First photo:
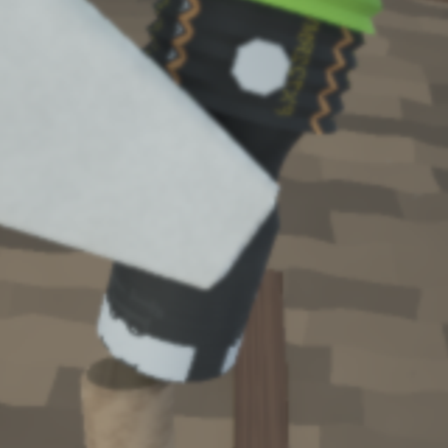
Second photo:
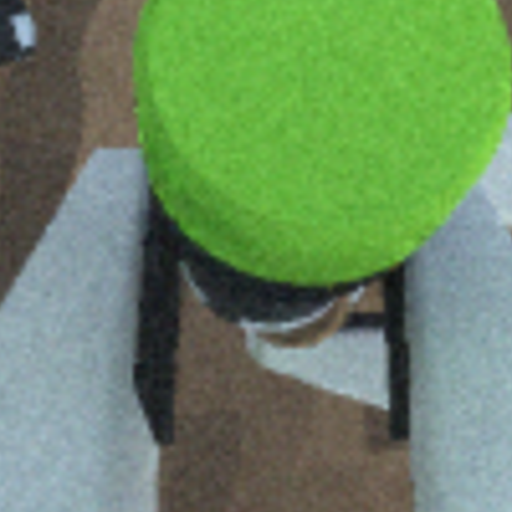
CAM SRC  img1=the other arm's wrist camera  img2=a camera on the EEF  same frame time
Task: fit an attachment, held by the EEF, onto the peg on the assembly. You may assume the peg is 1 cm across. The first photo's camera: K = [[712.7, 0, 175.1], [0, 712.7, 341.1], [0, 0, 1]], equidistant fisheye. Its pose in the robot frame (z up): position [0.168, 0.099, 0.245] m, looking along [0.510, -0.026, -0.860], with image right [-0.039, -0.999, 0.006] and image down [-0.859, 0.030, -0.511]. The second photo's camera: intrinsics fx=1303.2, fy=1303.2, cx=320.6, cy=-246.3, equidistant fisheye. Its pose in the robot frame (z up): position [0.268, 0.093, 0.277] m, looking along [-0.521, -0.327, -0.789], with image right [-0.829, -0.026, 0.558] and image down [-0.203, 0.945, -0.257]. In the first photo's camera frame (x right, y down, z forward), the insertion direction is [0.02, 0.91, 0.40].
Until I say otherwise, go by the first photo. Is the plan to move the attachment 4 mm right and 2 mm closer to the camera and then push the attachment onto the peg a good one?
No. That move goes the wrong way. Swing the attachment's back end 14.9 degrees left and 7.6 degrees farther from the camera, pivoting on its leading end. Shift the attachment 4 mm left and 2 mm closer to the camera. Then push it straight on.
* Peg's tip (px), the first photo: (126, 371)
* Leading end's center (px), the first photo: (166, 342)
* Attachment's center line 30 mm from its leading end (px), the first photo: (244, 72)
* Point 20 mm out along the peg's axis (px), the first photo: (117, 186)
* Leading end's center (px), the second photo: (267, 247)
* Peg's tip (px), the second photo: (293, 295)
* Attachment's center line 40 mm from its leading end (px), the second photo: (313, 103)
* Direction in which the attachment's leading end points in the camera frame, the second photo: [-0.10, 0.56, 0.82]
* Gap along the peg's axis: 2 mm
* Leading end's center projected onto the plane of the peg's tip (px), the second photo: (269, 246)
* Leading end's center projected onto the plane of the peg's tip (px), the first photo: (166, 361)
